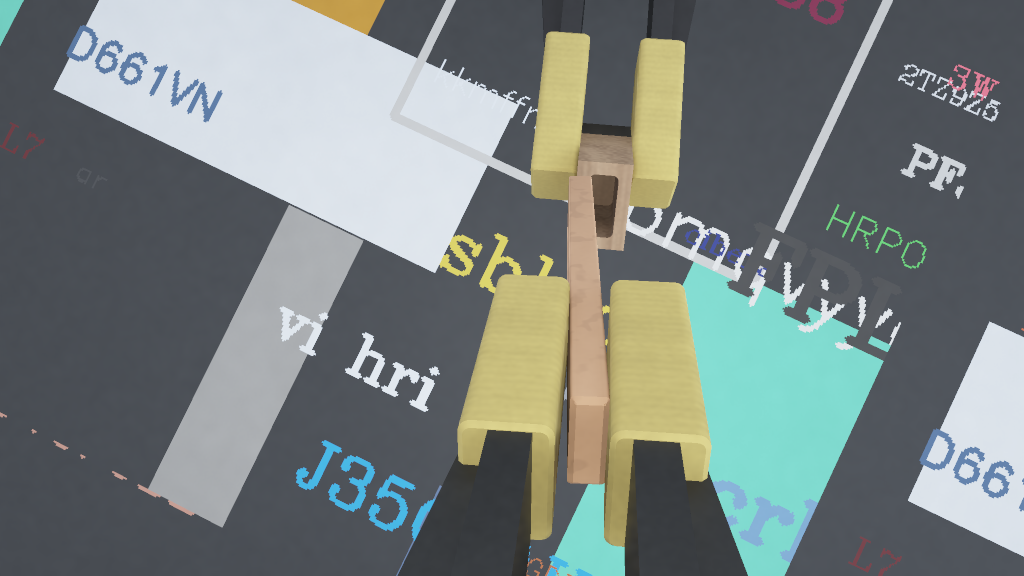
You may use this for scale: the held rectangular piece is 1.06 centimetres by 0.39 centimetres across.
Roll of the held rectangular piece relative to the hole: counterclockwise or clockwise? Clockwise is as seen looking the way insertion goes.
counterclockwise
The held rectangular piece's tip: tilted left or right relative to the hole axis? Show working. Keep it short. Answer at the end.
Tip at [579, 204]
50 mm back along its center line: [584, 347]
If it were straight, that would be at [565, 347]
The difference has a component of 19.0 px right
At about 8.39 px/mm, that's 19.0 / 8.39 = 2.3 mm
Its rear end leans asin(2.3 / 50) = 3° that way, so its tip points left
Answer: left
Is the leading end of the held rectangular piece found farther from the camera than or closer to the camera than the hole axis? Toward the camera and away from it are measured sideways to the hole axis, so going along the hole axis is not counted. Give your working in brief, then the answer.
Tip at [579, 204], hole at [601, 206]
Gap along the axis ≈ 6.4 mm
Pushed straight in, it lands at [580, 192]
Its miss has a component of 13.6 px closer to the camera
Scale that way ≈ 5.23 px/mm
Offset = 13.6 / 5.23 = 2.6 mm
Answer: closer
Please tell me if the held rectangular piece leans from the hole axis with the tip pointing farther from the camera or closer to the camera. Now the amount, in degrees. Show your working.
If it were straight, the held rectangular piece would be seen about 20° from end-on
It's seen about 20° from end-on
Its rear end leans 20 - 20 = 0°
Answer: 0 deg
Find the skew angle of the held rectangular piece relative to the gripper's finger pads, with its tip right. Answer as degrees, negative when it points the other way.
-3
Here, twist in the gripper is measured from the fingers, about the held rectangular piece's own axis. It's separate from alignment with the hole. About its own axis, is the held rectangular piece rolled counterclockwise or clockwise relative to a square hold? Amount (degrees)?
0 deg
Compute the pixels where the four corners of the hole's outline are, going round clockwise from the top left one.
[589, 173], [619, 176], [612, 238], [583, 235]
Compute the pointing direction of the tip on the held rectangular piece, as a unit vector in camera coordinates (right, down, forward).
[0.06, -0.43, 0.90]
